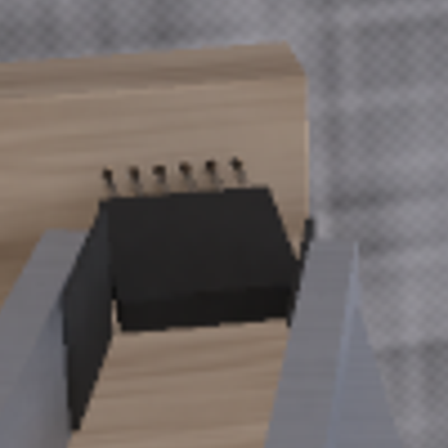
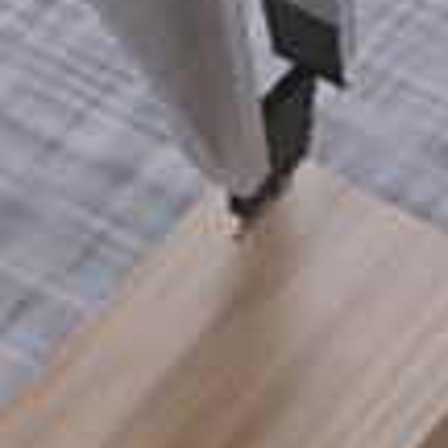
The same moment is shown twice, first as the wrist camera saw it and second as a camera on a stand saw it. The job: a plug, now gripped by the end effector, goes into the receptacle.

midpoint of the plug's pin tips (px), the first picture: [175, 178]
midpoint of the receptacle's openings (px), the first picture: [171, 170]
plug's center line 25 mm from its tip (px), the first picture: [210, 299]
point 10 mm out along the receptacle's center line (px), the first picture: [188, 211]
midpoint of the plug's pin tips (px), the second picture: [265, 212]
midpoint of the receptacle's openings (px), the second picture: [260, 213]
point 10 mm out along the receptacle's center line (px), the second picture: [263, 168]
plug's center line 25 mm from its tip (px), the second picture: [276, 104]
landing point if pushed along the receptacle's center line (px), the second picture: [265, 214]
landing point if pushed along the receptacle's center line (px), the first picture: [174, 176]

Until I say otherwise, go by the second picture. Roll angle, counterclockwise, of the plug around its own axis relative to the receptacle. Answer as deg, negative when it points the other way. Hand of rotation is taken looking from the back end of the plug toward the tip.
0

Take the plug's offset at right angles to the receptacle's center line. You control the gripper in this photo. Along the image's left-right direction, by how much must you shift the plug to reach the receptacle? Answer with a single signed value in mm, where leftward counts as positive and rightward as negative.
+1 mm

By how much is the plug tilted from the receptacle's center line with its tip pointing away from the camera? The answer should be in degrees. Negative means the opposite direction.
3

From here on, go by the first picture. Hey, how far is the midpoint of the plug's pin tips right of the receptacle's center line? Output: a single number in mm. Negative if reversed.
0

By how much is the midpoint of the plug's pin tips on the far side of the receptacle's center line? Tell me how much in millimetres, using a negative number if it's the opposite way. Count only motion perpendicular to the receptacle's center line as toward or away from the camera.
1
